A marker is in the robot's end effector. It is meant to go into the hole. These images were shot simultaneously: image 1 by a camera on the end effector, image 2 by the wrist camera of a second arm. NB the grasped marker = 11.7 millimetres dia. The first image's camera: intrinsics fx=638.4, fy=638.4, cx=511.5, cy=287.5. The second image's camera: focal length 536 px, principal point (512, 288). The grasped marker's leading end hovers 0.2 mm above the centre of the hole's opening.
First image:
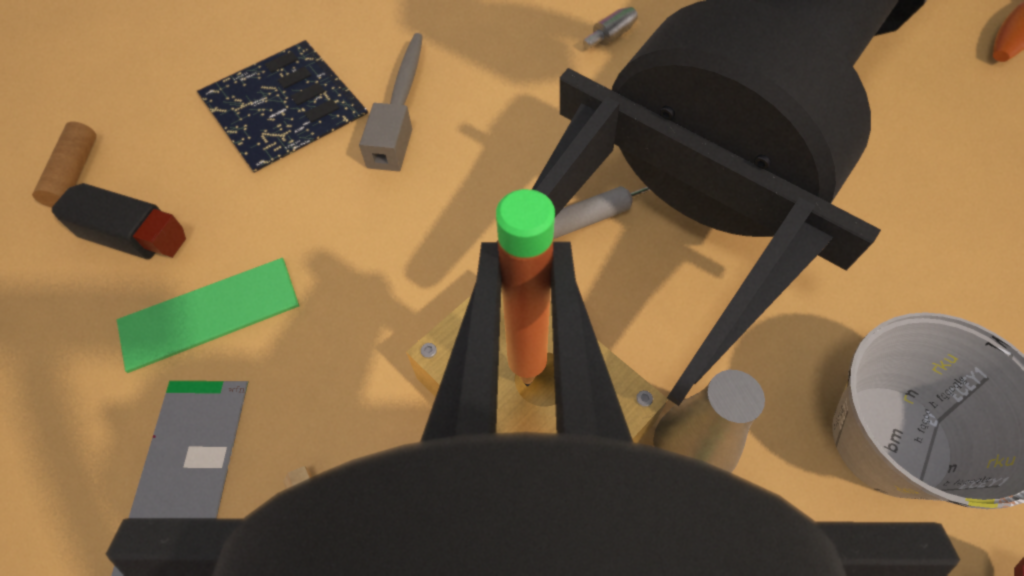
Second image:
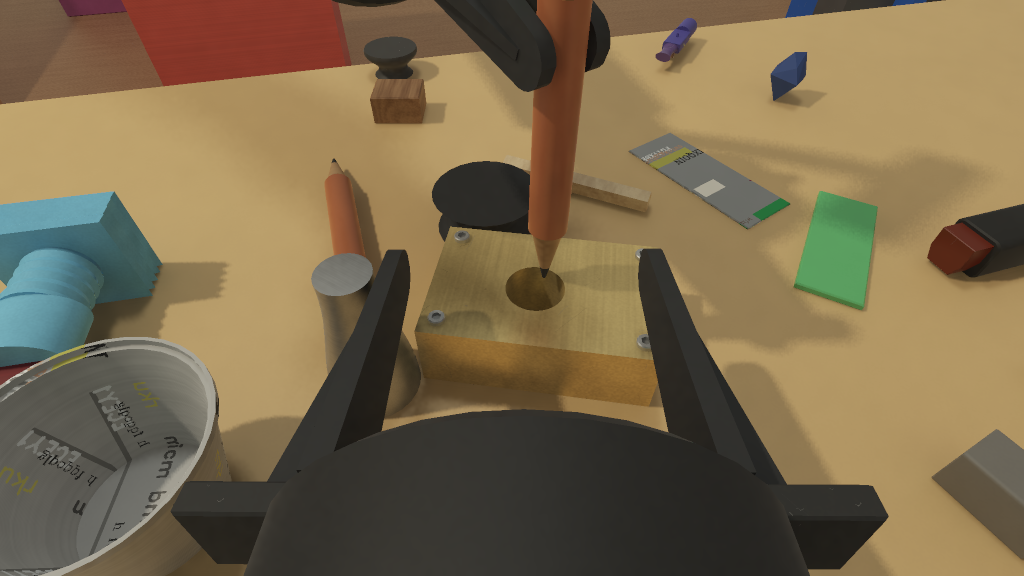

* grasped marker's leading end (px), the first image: (527, 384)
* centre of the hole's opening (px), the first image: (543, 378)
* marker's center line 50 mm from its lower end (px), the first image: (526, 314)
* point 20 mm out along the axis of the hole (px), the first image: (545, 353)
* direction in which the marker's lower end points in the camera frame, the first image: [0.03, 0.49, 0.87]
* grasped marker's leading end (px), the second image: (543, 276)
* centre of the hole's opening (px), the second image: (535, 288)
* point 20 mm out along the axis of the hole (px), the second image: (537, 241)
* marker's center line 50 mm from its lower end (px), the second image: (554, 140)
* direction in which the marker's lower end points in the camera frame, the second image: [-0.01, 0.68, 0.73]
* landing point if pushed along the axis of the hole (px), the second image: (543, 277)
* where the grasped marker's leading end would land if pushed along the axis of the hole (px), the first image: (527, 385)
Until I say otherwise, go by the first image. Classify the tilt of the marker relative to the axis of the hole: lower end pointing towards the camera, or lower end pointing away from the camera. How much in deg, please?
0°
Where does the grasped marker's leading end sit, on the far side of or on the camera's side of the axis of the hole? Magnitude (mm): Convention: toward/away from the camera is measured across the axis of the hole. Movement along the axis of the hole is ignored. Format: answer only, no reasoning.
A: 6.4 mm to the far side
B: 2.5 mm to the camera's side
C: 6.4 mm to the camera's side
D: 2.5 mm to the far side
B
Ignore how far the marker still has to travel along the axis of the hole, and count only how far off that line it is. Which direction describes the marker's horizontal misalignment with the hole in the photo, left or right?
Left
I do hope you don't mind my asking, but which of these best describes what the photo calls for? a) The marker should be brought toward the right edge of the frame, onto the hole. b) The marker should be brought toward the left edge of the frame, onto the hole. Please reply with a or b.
a
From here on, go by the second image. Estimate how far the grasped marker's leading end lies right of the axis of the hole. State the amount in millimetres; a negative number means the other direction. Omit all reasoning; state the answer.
2.6
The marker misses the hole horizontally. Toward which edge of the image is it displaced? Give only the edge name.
right
